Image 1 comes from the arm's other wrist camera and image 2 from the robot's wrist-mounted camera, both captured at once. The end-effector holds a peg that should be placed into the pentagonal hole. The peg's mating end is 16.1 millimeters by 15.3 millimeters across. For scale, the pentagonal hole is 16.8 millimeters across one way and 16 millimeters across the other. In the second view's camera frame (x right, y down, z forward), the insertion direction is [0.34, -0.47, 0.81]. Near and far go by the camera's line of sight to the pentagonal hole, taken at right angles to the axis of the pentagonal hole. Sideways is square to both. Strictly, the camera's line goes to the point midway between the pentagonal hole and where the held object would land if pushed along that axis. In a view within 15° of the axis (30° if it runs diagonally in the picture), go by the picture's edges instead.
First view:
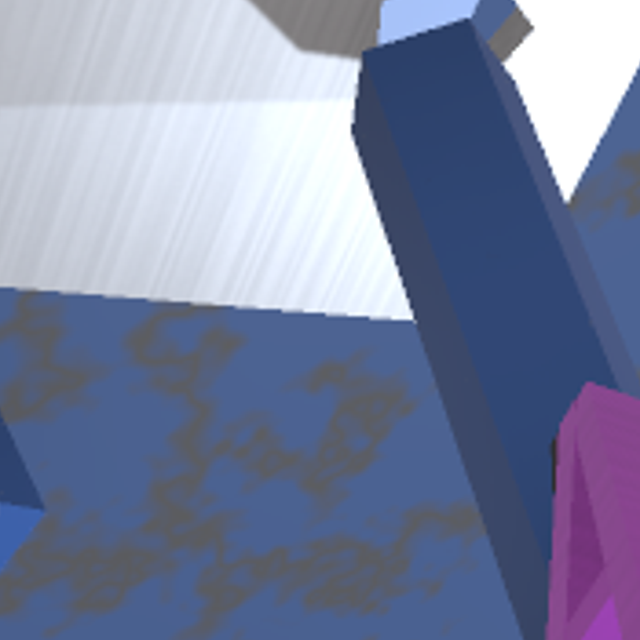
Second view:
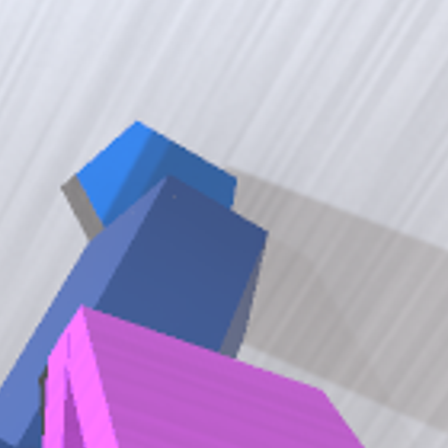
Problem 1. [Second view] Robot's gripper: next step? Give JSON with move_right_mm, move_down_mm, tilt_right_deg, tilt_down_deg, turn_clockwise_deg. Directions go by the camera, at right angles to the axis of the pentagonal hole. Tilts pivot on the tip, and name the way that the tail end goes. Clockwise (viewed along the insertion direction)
{"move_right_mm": -4.8, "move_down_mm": -1.1, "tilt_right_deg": -5, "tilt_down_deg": 5, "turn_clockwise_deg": -1}
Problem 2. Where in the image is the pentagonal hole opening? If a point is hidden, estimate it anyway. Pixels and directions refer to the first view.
[449, 39]
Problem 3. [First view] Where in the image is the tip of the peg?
[428, 87]
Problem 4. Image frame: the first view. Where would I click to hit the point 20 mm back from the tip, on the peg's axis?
[487, 242]
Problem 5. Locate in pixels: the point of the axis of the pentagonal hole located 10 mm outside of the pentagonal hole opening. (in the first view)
[485, 100]
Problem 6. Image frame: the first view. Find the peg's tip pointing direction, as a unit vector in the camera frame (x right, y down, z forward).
[-0.26, -0.78, 0.57]
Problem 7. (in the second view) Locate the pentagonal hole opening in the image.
[152, 210]
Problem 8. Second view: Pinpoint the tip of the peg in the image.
[180, 265]
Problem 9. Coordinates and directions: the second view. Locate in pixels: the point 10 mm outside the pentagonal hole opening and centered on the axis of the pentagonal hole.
[121, 257]
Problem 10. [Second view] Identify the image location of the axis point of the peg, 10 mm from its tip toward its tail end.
[160, 307]
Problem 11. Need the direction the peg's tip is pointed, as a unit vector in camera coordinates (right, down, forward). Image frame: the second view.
[0.26, -0.40, 0.88]
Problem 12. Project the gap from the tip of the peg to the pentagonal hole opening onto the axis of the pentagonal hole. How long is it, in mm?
8 mm
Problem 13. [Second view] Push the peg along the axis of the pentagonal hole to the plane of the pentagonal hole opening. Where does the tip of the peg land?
[202, 229]
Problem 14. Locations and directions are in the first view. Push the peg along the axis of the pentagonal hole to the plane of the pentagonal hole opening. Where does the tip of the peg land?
[401, 40]
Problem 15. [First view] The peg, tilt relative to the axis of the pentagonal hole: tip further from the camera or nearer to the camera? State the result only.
Nearer
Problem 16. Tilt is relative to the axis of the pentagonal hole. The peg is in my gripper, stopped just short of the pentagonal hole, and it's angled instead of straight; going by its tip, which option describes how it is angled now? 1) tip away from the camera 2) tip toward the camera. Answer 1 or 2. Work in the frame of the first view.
2
